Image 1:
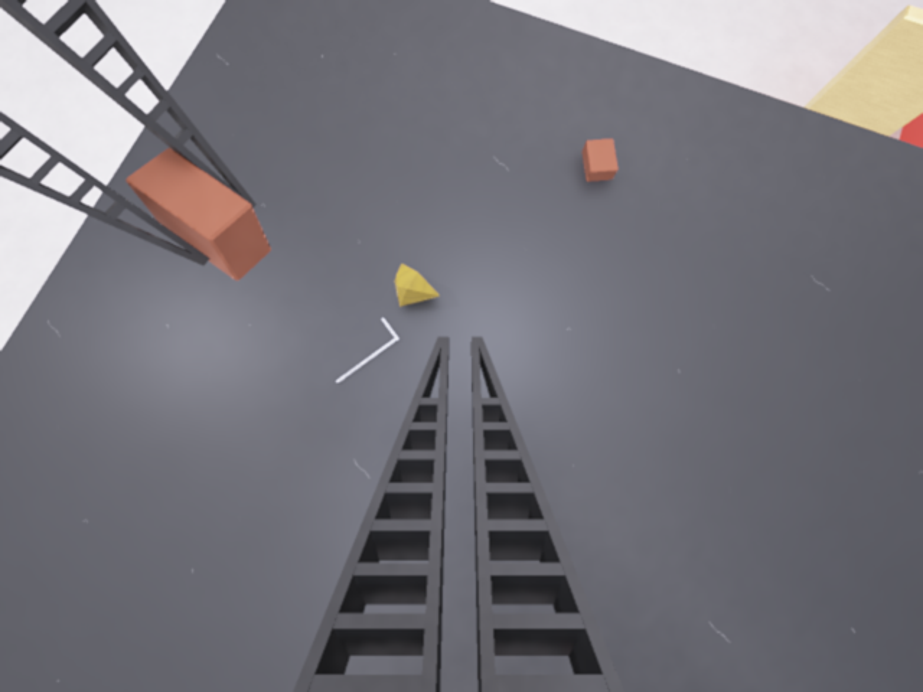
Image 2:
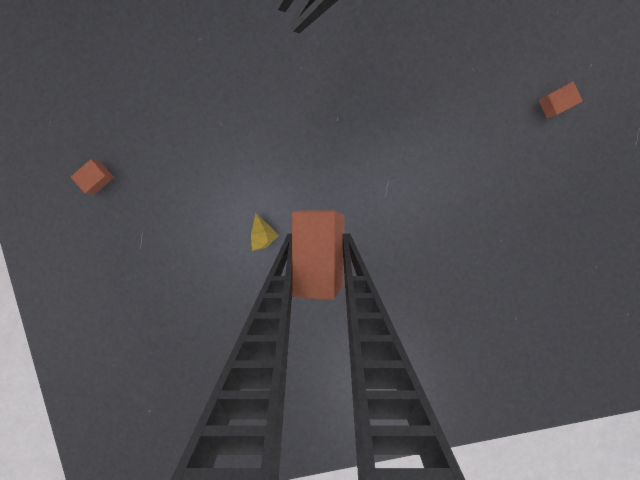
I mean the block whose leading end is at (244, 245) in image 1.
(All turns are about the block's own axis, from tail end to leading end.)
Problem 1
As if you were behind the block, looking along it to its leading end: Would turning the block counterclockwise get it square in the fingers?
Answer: no

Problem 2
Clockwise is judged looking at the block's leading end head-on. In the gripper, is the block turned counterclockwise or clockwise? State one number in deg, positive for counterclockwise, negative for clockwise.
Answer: -13

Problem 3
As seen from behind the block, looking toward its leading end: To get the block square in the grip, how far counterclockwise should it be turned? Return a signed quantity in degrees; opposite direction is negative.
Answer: -13
